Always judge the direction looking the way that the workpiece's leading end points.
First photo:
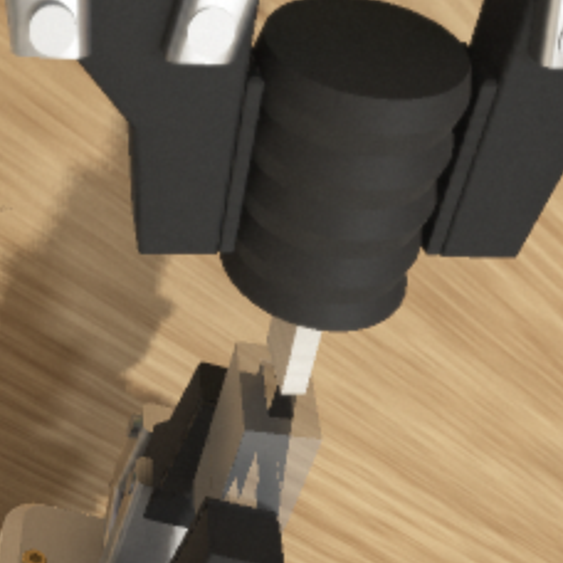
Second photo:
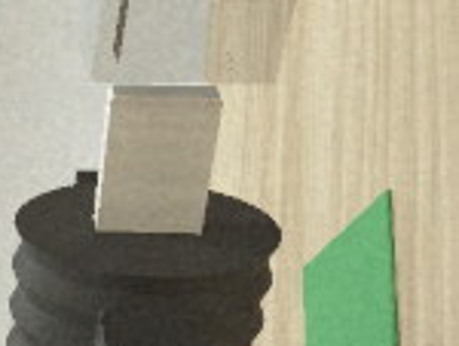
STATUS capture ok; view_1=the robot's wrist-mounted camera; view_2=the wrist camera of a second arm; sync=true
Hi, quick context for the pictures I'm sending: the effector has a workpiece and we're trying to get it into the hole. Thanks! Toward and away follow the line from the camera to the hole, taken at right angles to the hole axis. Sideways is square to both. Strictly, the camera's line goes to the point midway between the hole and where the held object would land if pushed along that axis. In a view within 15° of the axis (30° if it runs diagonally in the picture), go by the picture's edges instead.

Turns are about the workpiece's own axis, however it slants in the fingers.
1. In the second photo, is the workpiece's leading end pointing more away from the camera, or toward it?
Toward
